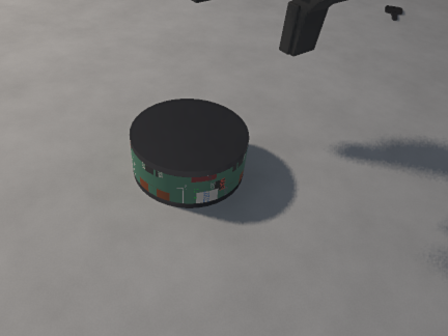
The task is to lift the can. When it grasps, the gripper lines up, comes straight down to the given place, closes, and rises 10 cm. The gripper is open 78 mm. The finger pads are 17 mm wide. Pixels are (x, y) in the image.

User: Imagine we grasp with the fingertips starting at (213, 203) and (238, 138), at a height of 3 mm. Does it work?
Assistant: No
